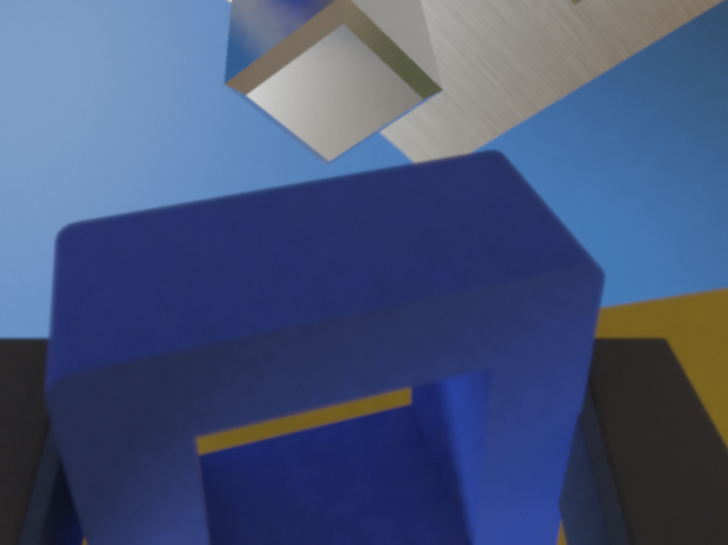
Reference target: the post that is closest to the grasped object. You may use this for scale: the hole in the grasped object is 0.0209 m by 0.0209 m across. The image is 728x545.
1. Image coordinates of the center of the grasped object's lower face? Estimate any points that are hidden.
[303, 349]
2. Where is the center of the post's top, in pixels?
[335, 97]
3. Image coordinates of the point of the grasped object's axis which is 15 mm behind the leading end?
[350, 500]
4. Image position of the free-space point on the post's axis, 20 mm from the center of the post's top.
[346, 219]
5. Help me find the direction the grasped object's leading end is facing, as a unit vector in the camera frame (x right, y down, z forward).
[-0.25, -0.46, 0.85]
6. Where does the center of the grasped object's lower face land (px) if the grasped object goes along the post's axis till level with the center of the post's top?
[296, 98]
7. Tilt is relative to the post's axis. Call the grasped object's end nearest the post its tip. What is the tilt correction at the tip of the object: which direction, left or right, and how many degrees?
Right, 13°
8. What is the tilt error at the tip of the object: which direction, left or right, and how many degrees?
Left, 13°
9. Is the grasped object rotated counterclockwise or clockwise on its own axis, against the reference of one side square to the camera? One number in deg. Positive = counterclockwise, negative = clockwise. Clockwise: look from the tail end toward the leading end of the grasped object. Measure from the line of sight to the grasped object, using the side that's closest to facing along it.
-10
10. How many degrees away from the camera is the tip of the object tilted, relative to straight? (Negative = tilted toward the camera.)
11°
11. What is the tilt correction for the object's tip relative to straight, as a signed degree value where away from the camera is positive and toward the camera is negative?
-11°
